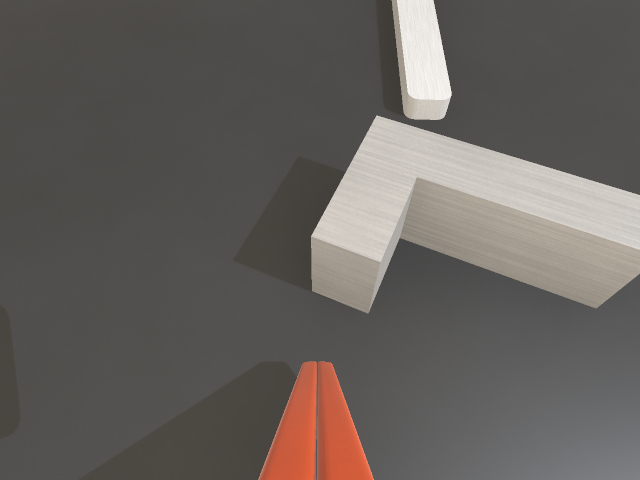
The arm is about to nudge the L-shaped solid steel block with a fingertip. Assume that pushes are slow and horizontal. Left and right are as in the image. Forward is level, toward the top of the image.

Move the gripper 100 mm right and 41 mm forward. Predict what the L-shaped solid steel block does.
It slides, and turns counterclockwise by about 15° (seen from above).

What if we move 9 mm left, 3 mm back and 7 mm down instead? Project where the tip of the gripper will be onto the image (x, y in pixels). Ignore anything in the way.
(288, 387)

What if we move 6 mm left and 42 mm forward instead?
(300, 245)

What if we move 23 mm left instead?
(235, 369)

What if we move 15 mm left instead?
(265, 370)
